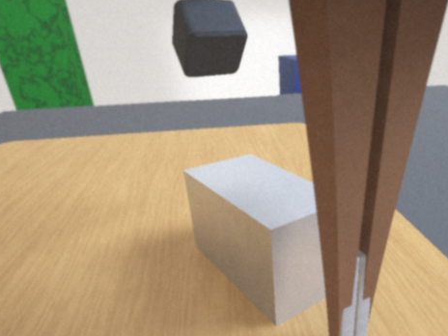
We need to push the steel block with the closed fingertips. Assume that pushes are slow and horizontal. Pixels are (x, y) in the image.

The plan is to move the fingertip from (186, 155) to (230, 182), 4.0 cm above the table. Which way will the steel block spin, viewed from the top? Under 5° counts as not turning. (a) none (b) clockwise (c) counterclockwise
a

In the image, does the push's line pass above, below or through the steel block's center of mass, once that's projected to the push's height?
Through it

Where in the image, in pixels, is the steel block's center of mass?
(261, 227)

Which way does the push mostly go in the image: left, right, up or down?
right
